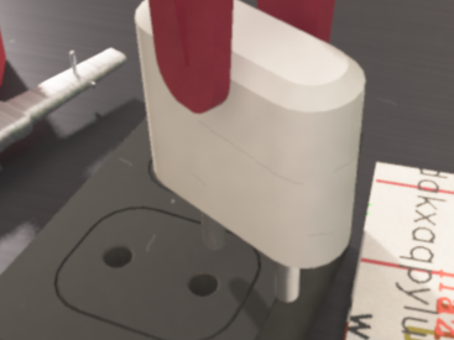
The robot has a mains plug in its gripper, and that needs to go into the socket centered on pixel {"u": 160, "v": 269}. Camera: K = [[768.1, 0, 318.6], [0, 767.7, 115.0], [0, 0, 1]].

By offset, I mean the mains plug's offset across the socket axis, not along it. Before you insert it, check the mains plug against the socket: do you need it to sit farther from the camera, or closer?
Farther

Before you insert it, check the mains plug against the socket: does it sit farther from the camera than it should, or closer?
Closer

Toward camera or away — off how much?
4.8 mm toward the camera.

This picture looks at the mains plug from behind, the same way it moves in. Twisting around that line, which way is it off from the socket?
Clockwise.

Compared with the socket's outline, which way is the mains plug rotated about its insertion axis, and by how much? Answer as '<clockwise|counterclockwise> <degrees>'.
clockwise 20

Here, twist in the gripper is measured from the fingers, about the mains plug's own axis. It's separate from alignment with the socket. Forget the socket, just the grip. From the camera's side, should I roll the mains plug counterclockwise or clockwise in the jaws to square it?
clockwise

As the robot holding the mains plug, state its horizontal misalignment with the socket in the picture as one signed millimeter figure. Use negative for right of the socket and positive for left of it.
-17.4 mm

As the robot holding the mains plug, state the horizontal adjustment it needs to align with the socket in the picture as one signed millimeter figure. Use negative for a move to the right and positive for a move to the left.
+17.4 mm

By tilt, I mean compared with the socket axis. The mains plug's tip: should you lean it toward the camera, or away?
toward

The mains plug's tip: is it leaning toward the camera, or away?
away

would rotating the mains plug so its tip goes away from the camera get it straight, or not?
no
